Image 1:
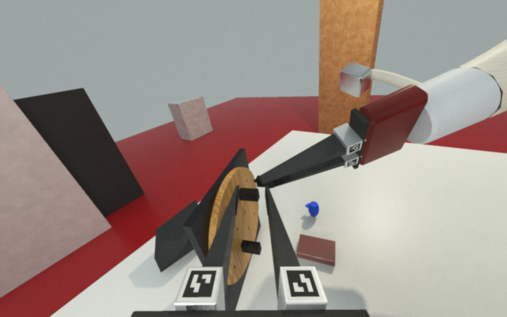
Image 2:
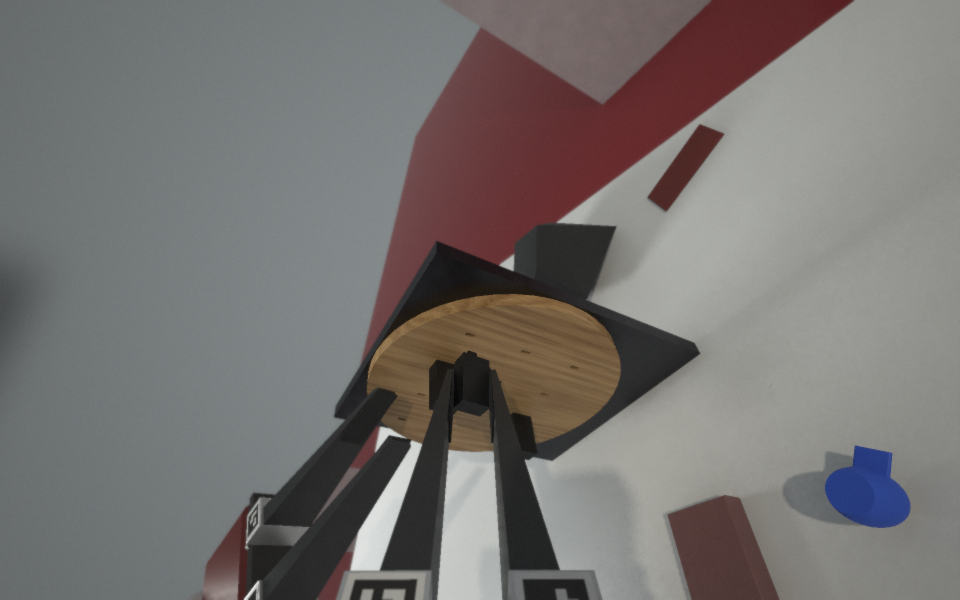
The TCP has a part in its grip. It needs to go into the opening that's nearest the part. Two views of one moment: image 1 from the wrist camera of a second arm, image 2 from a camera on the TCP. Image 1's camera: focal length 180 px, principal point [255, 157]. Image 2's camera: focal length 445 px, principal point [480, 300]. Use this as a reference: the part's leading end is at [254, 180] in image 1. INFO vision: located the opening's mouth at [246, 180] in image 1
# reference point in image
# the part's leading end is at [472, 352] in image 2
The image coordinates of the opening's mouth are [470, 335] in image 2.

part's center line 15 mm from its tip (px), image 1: [264, 181]
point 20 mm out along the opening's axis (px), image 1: [261, 181]
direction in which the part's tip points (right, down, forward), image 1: [-0.92, 0.01, 0.39]
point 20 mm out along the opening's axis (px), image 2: [473, 370]
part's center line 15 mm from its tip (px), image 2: [471, 381]
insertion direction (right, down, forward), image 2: [-0.08, -0.70, 0.70]
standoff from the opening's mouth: 10.2 mm
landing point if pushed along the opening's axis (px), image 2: [470, 334]
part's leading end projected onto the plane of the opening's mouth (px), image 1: [246, 180]
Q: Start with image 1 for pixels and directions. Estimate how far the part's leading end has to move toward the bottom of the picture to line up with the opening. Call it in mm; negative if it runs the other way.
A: 0.1
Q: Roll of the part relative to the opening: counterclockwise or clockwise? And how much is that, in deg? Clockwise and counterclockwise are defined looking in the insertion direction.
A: Unclear from this view: probably between 7 deg clockwise and 27 deg counterclockwise. A closer look or another angle would help.
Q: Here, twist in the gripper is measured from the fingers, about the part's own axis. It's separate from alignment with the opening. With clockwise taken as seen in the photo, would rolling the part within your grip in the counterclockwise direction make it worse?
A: No
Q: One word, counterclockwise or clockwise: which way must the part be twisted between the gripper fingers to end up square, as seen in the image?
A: counterclockwise
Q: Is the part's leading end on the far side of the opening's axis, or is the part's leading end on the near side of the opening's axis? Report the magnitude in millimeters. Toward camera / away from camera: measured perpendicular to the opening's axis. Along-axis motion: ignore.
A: 0.2 mm to the far side
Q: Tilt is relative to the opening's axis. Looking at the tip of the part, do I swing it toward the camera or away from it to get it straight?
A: Toward
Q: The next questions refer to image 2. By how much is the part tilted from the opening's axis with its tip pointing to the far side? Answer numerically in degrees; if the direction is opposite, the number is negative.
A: -2
